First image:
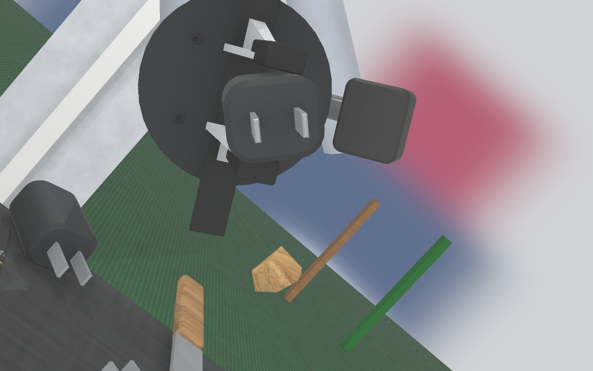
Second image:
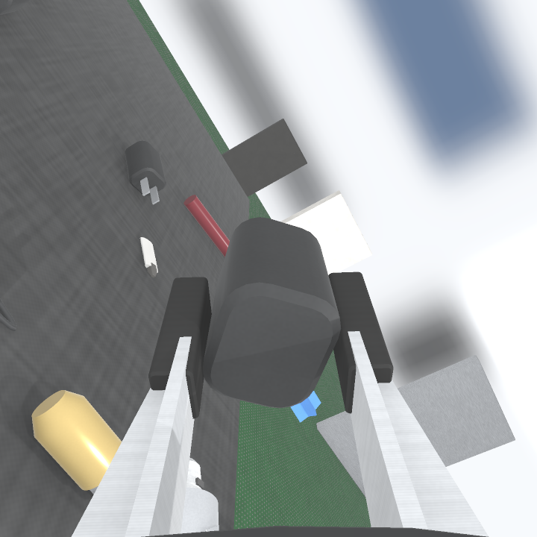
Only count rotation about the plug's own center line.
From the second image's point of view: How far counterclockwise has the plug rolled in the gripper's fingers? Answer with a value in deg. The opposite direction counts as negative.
-20

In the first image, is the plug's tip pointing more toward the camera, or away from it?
Toward
